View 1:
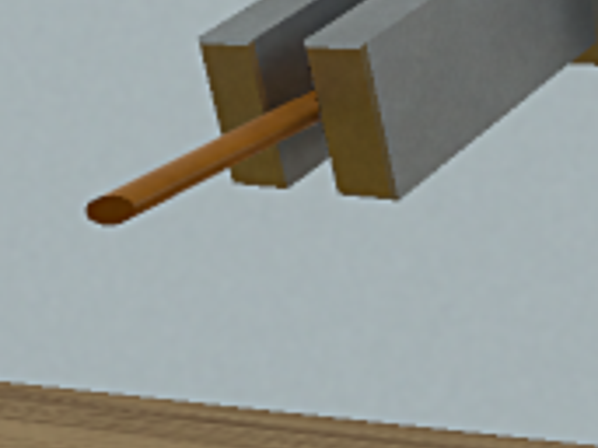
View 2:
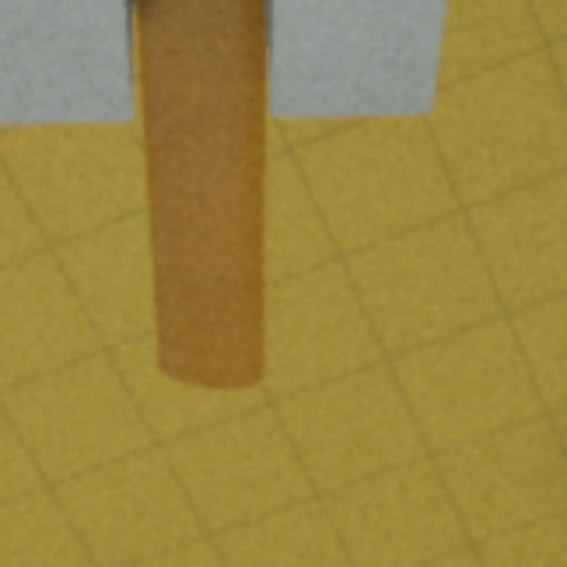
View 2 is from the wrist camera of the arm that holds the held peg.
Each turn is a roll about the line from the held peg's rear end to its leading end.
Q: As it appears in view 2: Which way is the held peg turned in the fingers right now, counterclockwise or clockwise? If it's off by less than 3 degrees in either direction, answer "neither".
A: Clockwise
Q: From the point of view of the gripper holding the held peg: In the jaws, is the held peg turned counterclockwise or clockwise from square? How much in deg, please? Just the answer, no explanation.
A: Clockwise, 12 degrees
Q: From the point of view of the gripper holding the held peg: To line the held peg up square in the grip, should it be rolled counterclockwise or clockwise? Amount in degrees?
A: Counterclockwise, 12 degrees
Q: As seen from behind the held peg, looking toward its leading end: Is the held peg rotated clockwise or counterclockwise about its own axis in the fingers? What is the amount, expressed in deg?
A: Clockwise, 12 degrees
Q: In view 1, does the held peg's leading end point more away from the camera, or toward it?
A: Toward
